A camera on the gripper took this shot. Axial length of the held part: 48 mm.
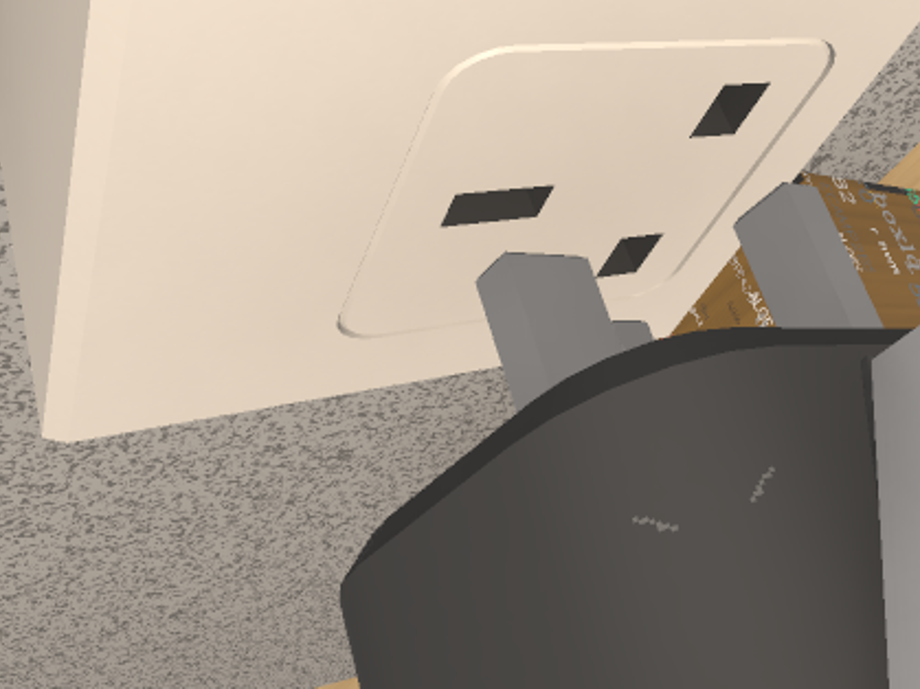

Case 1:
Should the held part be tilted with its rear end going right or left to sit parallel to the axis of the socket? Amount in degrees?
2° right
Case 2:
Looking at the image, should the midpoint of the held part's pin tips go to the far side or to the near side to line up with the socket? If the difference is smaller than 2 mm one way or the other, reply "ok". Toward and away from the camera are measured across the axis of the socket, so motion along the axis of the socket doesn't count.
ok
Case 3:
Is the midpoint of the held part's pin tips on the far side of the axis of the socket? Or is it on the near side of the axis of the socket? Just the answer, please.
Near side
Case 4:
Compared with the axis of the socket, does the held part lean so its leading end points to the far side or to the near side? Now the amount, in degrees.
1° to the near side
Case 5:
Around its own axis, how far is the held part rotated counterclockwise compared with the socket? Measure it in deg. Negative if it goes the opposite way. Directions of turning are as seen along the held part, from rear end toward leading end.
-16
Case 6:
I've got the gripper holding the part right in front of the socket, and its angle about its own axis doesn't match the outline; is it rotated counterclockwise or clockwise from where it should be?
It's rotated 16° clockwise from where it should be.
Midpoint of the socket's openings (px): (580, 197)
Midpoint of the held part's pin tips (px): (603, 267)
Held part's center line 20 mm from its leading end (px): (692, 504)
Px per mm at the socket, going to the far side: 5.6
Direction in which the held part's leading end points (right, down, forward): [-0.35, -0.82, 0.45]
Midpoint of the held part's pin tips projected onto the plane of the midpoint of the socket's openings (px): (572, 192)
